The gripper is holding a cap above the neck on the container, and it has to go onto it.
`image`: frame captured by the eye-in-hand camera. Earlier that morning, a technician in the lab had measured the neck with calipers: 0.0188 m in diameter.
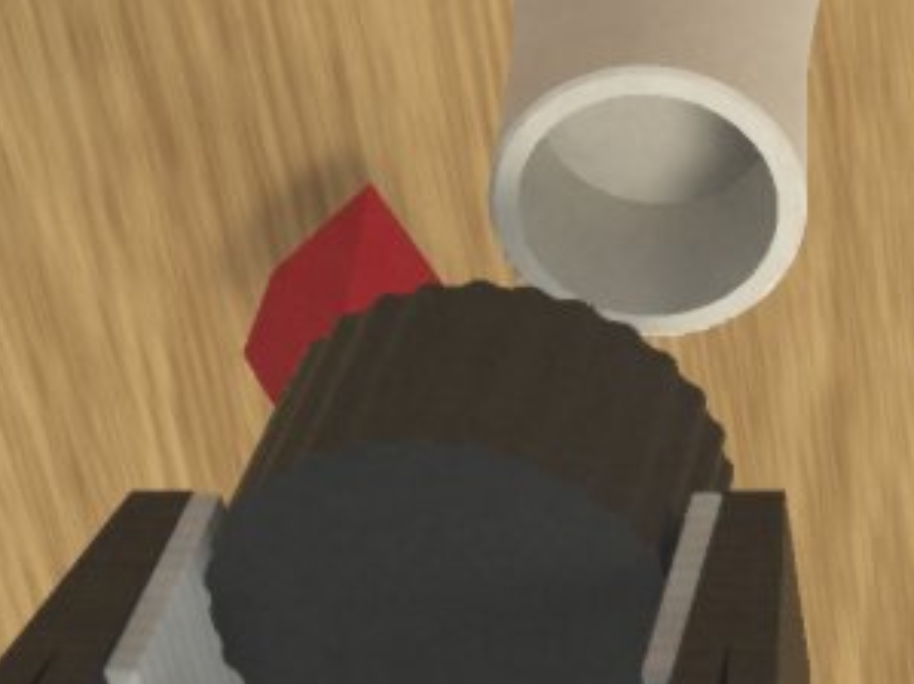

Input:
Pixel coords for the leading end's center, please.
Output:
(508, 462)
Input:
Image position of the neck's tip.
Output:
(648, 207)
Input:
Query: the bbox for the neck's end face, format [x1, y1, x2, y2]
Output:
[488, 68, 806, 339]
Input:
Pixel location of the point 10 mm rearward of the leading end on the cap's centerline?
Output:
(466, 579)
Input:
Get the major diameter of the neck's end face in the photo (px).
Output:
319 px
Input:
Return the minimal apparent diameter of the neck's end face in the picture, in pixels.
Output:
269 px
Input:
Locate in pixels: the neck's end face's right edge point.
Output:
(805, 226)
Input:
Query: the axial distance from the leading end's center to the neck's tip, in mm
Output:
17.1 mm
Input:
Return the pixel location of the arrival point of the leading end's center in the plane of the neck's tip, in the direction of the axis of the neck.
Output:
(531, 305)
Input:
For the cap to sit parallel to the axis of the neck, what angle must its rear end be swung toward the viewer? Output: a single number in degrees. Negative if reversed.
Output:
6
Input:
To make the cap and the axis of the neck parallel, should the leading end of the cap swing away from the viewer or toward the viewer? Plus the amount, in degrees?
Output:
Away, 6 deg
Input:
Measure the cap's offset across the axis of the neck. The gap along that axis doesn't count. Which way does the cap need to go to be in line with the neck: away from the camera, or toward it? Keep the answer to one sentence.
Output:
It needs to go toward the camera.
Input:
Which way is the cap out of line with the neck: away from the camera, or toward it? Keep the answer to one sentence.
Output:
It is out of line away from the camera.
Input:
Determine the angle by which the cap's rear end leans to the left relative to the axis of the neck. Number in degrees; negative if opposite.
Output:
8
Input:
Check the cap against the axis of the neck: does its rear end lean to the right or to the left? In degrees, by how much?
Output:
Left, 8 deg
